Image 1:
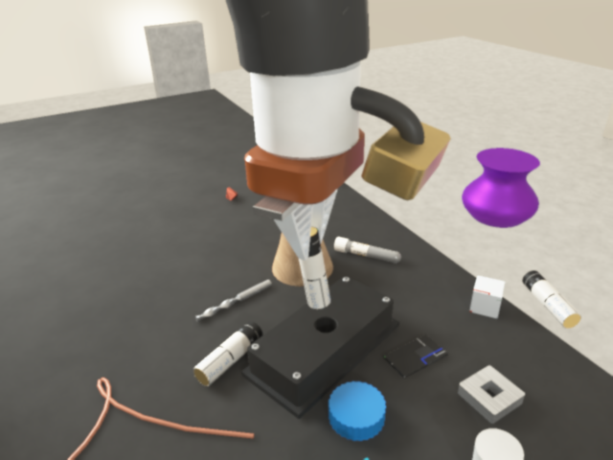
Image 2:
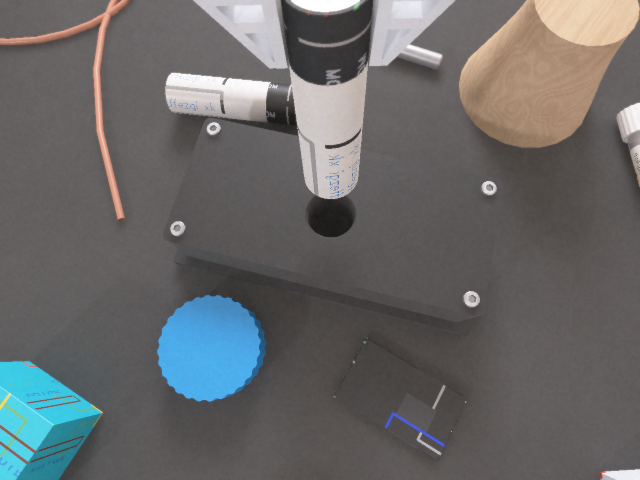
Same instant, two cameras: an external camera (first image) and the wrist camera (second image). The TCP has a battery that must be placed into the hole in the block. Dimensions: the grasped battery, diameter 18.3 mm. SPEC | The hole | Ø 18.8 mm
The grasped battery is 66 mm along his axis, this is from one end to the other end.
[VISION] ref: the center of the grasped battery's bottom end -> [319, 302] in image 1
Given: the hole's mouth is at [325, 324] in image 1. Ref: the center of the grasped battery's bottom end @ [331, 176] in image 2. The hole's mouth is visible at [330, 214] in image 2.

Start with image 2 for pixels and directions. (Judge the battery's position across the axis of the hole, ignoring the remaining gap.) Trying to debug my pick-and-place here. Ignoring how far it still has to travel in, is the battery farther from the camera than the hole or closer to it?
Farther

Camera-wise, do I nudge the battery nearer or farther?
nearer

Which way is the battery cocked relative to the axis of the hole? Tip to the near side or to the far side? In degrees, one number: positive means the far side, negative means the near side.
-9

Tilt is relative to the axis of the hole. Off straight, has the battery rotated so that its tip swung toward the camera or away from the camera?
Toward the camera

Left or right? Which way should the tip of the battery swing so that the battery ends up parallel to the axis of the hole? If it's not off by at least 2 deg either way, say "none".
none
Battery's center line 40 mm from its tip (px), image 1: [311, 260]
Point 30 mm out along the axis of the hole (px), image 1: [325, 296]
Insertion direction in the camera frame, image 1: [0.02, 0.85, 0.53]
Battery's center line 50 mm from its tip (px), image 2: [328, 50]
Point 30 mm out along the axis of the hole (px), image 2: [330, 181]
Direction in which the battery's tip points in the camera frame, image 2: [0.03, 0.40, 0.92]
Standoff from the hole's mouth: 21.5 mm
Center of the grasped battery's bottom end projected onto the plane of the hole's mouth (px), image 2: [331, 200]
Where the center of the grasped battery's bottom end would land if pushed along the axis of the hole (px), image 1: [319, 322]
